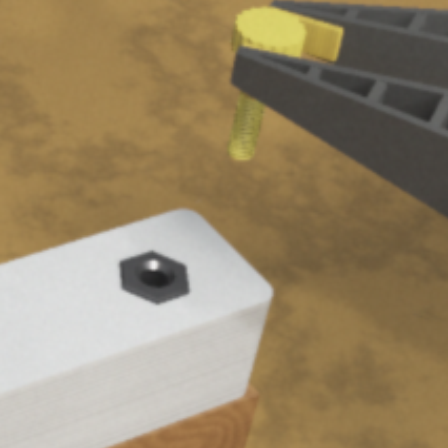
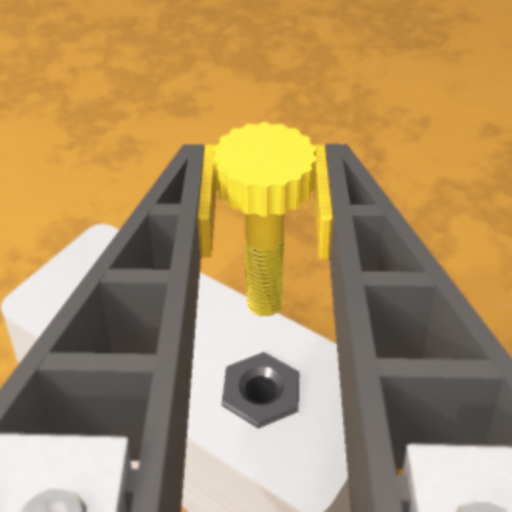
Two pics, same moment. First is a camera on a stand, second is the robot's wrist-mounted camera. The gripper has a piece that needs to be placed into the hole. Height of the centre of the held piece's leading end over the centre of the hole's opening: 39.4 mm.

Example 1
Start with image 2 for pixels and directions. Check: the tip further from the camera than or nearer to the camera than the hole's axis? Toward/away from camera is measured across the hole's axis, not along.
nearer
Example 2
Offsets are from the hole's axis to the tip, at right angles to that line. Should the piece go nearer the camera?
No
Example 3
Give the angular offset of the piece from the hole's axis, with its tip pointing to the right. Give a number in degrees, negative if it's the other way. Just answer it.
0
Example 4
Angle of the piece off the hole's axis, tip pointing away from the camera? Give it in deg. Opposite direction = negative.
0
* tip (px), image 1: [240, 152]
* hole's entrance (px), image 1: [155, 274]
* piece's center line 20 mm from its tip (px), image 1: [259, 73]
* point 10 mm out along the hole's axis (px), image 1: [162, 240]
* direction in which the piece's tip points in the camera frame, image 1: [-0.09, 0.72, 0.69]
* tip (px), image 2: [264, 303]
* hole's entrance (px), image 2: [261, 385]
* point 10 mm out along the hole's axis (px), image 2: [260, 355]
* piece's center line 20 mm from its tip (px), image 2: [264, 212]
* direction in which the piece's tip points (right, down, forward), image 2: [0.05, 0.80, 0.60]
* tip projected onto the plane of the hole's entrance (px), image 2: [265, 440]
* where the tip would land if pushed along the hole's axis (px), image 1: [206, 291]
